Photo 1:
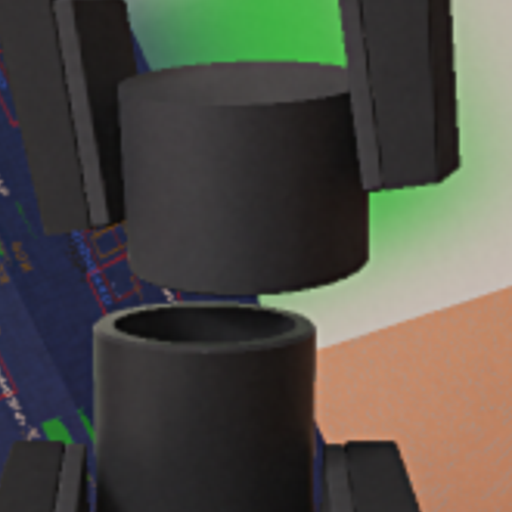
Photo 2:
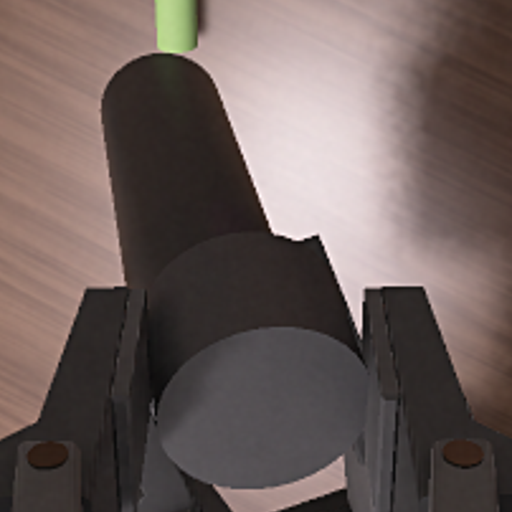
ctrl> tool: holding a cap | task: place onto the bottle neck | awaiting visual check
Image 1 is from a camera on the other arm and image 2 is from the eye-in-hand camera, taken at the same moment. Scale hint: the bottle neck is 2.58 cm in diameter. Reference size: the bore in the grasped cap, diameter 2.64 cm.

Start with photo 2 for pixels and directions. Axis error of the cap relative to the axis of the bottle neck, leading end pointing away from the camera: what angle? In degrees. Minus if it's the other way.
-7
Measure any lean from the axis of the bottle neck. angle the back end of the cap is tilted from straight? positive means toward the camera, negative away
-7°
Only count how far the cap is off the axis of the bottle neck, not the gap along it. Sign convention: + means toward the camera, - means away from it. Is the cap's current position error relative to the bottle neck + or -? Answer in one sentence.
The error is +.
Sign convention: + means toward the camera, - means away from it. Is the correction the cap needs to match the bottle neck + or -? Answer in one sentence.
The correction is -.
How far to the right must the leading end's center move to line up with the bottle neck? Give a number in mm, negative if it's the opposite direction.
-4.3
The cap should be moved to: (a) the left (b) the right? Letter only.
a
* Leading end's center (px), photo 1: (248, 259)
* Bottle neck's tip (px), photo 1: (204, 323)
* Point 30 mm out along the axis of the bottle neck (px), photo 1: (204, 55)
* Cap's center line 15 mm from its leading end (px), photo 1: (245, 140)
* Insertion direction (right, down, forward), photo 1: [0.00, 0.96, 0.26]
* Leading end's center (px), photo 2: (241, 312)
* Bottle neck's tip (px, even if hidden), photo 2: (233, 386)
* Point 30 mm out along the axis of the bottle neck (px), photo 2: (265, 509)
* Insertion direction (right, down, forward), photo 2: [-0.17, -0.47, 0.87]
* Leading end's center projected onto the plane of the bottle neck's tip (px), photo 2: (236, 296)
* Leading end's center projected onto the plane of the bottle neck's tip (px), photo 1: (248, 296)
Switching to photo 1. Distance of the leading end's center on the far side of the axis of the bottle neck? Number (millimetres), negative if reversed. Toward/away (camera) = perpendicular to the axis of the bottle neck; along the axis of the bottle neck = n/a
16.0
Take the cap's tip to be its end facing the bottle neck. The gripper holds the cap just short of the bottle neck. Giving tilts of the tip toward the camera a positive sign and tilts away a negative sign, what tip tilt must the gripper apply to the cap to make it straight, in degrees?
+7°
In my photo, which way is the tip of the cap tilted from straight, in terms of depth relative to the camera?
Away from the camera
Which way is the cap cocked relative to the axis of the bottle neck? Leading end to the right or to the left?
Right
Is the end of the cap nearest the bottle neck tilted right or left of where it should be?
right
